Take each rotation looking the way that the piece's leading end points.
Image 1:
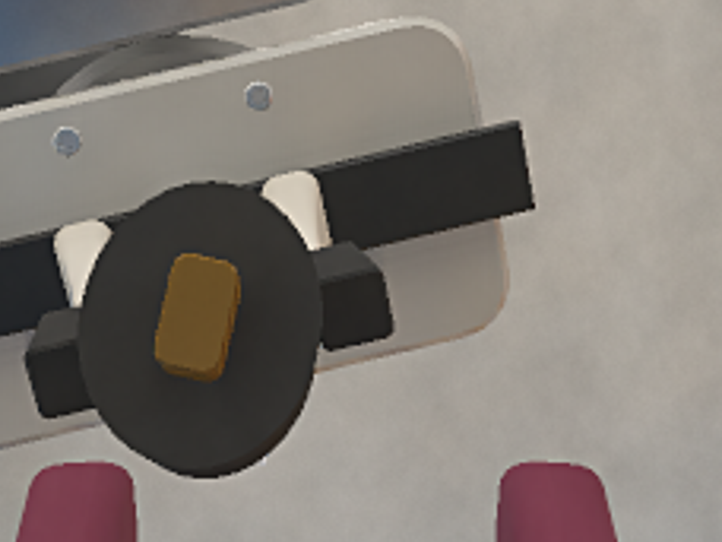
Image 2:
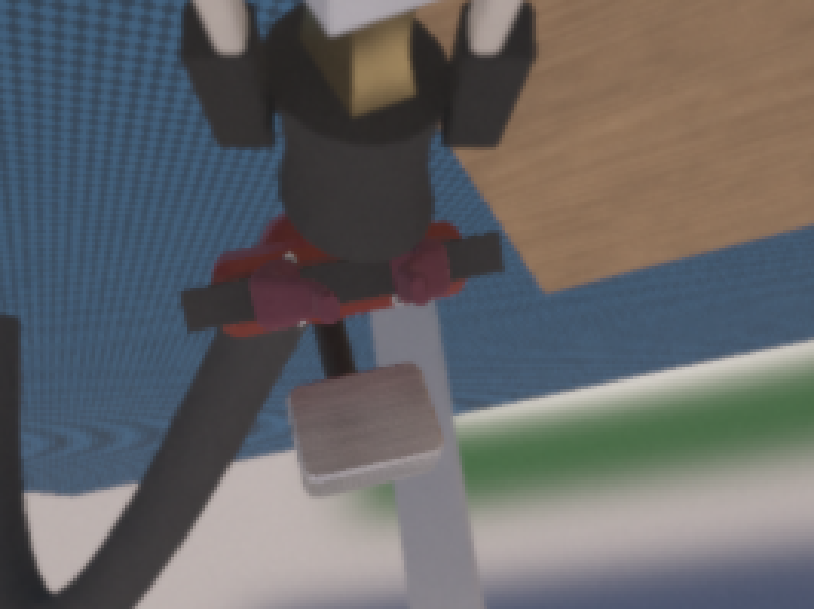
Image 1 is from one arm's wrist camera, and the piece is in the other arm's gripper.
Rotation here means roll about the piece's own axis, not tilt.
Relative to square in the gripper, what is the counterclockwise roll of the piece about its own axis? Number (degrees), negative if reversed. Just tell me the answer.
+26
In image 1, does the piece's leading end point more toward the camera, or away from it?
Toward
